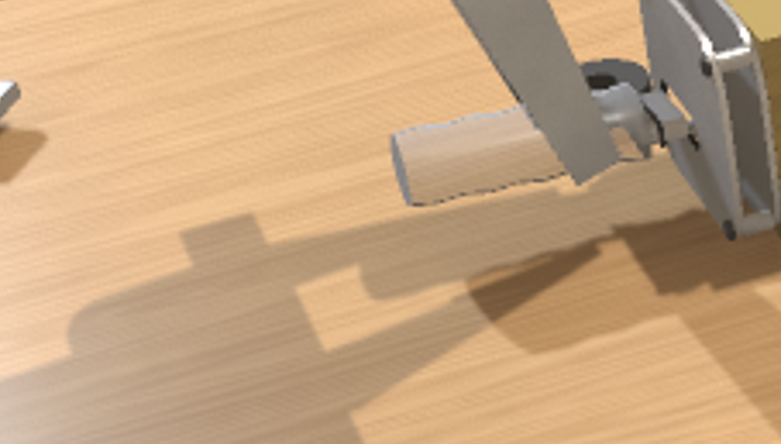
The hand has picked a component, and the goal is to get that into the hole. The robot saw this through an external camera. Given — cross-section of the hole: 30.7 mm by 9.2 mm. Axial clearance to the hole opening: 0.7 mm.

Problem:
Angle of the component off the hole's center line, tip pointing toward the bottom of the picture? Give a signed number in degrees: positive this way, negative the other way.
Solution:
3.3
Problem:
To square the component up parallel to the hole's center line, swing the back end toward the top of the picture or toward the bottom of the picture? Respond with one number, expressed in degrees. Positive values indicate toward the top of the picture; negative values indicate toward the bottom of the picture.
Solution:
-3.3
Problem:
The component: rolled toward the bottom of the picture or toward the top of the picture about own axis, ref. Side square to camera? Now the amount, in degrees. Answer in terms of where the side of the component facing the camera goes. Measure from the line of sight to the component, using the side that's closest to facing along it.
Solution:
19.1° down
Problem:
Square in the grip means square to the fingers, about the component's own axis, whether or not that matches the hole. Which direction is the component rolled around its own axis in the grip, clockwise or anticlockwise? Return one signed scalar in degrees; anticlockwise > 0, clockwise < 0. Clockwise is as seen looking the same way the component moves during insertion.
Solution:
8.4
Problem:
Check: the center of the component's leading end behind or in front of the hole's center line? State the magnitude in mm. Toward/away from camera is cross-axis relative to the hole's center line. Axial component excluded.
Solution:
Unclear from this view: somewhere between 11 mm in front and 6 mm behind. A closer look or another angle would help.
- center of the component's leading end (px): [675, 113]
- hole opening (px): [679, 114]
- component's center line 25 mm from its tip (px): [579, 133]
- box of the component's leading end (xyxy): [662, 91, 688, 135]
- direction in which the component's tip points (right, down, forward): [0.94, -0.20, 0.28]
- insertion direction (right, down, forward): [0.92, -0.26, 0.30]
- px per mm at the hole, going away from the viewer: 0.9
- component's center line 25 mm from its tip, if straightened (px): [581, 138]
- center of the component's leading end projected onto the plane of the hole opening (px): [677, 112]
